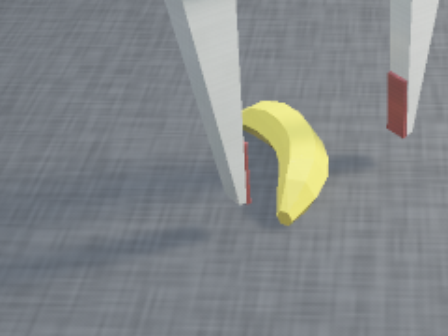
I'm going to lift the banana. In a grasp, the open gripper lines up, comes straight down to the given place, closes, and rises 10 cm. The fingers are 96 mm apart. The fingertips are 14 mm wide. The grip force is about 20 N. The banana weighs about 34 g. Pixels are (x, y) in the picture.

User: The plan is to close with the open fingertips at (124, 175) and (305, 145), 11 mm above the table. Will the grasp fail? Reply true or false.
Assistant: true
